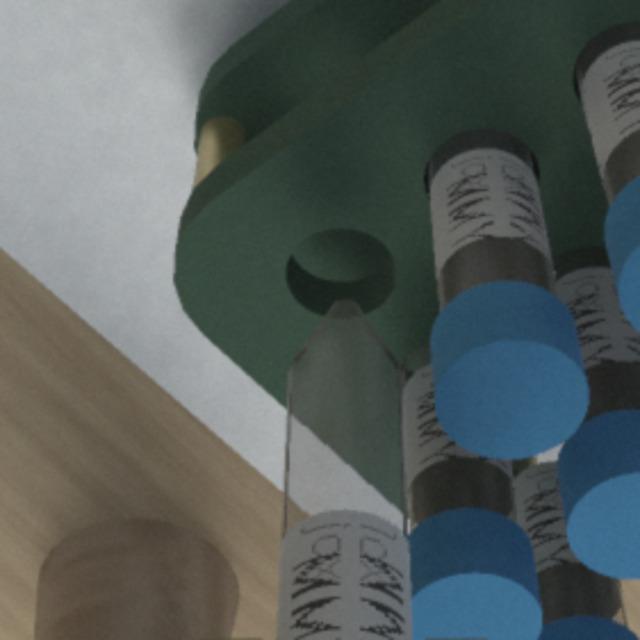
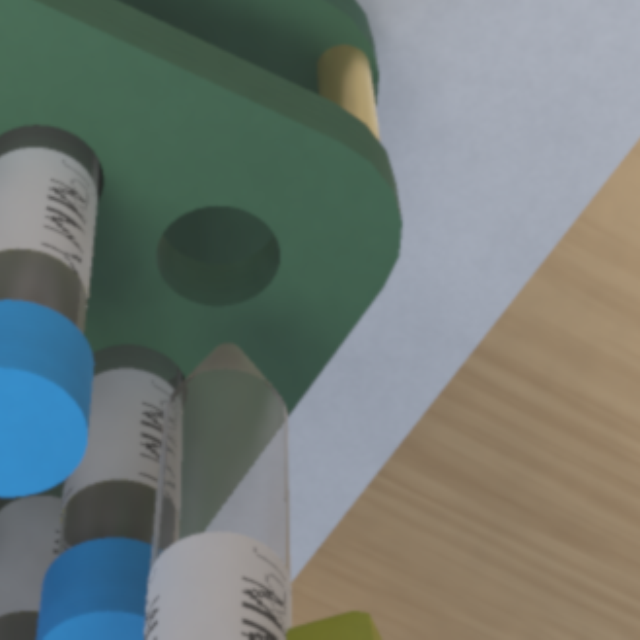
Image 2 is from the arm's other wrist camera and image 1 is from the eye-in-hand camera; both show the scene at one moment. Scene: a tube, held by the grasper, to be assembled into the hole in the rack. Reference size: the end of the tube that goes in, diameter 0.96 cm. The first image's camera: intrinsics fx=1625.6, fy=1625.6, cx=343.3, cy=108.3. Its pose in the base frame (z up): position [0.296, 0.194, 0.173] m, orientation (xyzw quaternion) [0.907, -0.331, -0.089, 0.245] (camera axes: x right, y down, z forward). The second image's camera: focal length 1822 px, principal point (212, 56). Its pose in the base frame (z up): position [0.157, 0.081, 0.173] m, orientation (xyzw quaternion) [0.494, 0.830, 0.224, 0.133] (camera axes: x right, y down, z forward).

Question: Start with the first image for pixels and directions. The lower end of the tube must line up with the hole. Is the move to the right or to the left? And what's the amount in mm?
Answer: Left, 0.4 mm

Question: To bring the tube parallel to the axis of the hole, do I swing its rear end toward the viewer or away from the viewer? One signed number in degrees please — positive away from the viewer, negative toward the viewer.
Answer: -5

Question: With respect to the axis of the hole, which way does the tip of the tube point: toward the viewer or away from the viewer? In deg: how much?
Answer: Toward, 5°

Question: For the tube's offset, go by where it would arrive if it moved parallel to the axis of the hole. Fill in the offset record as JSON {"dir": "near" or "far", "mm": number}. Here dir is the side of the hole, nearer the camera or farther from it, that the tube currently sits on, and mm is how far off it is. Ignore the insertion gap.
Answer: {"dir": "near", "mm": 3.0}

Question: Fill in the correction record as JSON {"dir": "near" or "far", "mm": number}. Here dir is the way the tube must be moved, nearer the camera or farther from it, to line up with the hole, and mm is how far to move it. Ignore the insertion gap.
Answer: {"dir": "far", "mm": 3.0}
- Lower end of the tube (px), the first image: (345, 309)
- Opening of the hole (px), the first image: (341, 274)
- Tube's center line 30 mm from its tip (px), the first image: (344, 586)
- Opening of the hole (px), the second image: (218, 256)
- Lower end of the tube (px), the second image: (227, 355)
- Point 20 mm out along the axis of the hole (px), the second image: (219, 416)
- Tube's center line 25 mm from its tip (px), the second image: (220, 567)
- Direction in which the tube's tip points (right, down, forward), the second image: [0.03, -0.43, 0.90]
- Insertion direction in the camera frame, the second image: [0.00, -0.50, 0.86]
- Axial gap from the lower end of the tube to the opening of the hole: 9.3 mm
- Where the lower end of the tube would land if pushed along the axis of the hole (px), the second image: (227, 284)
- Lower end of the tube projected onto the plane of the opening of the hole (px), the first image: (345, 248)
